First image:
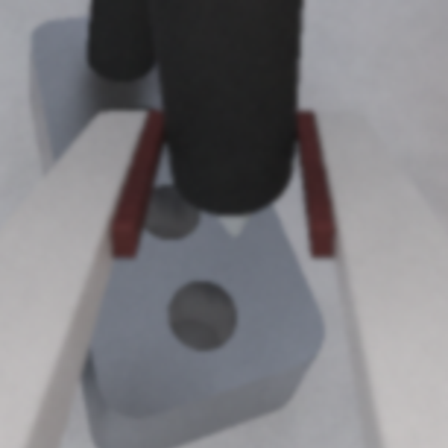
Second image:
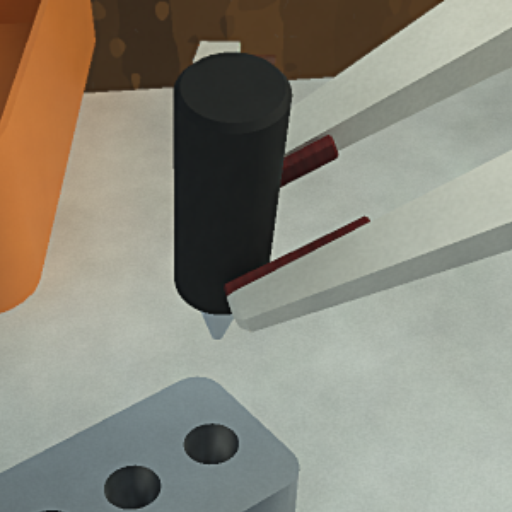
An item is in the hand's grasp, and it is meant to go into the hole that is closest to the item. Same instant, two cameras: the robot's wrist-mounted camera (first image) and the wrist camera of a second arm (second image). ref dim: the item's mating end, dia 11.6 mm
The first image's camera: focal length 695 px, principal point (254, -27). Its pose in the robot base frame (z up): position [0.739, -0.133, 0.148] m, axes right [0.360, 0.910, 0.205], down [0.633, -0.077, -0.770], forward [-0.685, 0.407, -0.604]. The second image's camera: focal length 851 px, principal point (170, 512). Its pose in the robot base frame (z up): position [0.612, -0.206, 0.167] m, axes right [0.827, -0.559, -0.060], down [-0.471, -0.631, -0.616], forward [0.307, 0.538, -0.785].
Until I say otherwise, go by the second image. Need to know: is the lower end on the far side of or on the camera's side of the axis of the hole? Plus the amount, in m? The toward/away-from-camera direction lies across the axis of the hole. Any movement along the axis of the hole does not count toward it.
0.000 m

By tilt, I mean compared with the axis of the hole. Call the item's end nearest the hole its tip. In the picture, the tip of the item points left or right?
left

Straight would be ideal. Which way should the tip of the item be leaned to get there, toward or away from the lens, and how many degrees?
Toward the lens, 11°

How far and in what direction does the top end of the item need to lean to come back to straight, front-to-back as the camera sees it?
11° away from the camera

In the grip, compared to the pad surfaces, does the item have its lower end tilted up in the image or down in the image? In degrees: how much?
0°
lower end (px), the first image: (234, 228)
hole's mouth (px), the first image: (202, 314)
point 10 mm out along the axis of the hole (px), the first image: (212, 287)
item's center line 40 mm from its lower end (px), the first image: (228, 38)
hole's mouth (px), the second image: (211, 443)
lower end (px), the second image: (217, 335)
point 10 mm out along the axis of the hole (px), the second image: (210, 413)
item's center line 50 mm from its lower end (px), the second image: (230, 123)
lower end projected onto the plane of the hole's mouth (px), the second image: (219, 442)
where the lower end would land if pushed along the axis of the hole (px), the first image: (201, 325)
